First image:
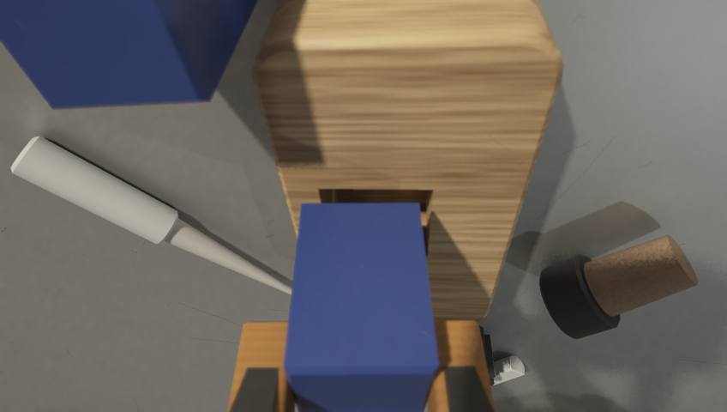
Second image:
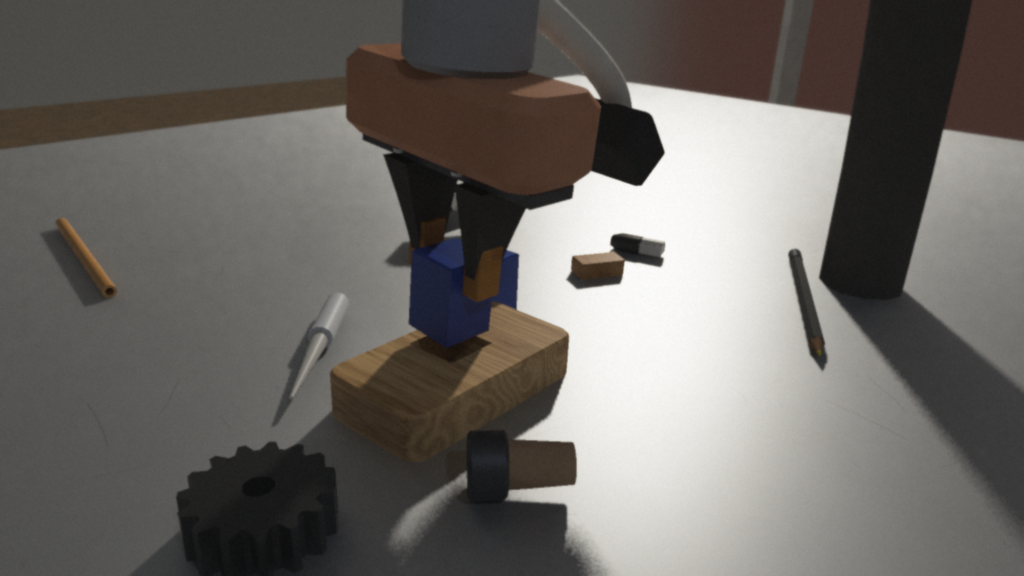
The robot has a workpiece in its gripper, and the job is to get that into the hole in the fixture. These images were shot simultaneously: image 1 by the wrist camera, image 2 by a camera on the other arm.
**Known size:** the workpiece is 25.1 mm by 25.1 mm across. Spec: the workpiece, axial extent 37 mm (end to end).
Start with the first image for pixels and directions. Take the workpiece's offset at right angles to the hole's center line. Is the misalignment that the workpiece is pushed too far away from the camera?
No

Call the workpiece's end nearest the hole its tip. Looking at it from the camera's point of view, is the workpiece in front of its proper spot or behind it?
front

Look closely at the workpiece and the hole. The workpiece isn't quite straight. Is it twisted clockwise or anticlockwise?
clockwise

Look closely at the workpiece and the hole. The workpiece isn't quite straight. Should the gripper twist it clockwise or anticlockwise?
anticlockwise

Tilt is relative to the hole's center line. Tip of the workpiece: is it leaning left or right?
Left.

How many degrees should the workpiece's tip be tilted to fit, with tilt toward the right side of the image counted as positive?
4°

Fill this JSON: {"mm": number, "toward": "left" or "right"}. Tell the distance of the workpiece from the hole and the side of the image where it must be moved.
{"mm": 3.8, "toward": "right"}
